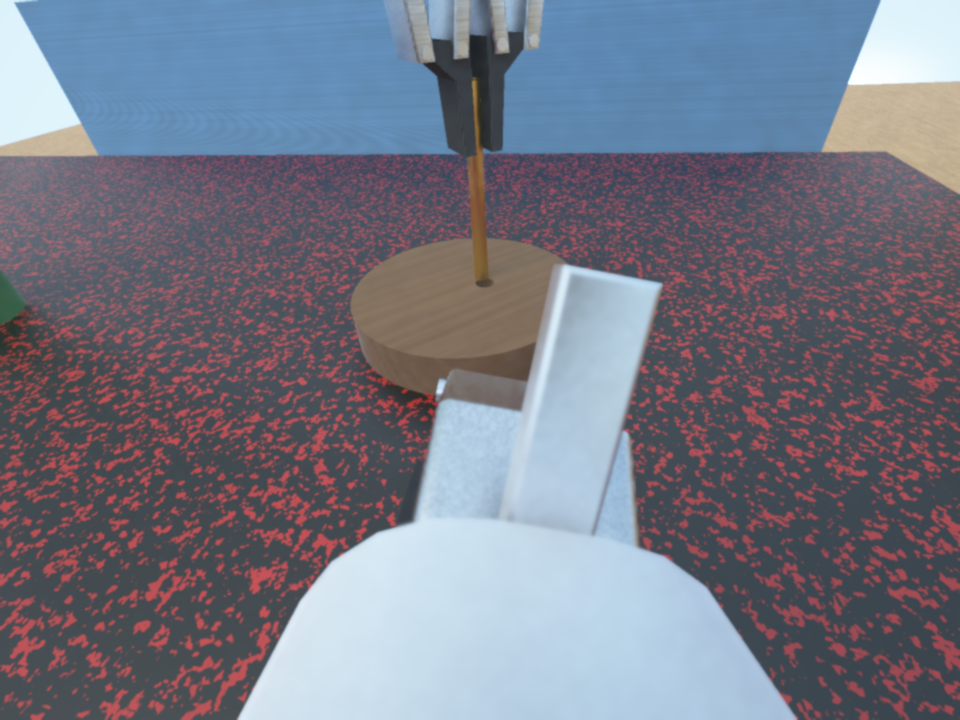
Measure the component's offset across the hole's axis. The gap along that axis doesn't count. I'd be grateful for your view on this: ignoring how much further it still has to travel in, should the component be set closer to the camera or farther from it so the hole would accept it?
closer
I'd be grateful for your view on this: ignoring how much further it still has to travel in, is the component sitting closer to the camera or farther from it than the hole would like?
farther
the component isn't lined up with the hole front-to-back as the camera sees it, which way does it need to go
forward, toward the camera
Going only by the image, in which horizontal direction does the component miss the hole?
Leftward
